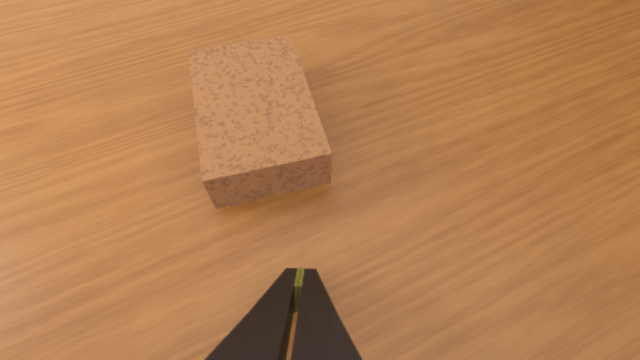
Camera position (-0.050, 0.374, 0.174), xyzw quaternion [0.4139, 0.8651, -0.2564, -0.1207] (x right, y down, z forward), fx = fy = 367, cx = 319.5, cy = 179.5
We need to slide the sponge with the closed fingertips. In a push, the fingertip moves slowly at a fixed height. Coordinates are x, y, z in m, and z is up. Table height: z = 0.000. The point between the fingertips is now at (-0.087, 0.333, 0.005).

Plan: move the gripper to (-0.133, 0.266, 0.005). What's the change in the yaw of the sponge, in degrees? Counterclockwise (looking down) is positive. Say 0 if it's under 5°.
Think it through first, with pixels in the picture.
The push goes from (301, 279) to (264, 147).
In the picture, it goes mostly up.
The center of mass is at (256, 114). Projected to the push's height, it's at (258, 123).
The push's line passes through the center of mass.
Pushing up, through the center of mass, slides it with almost no turn.
Answer: 0
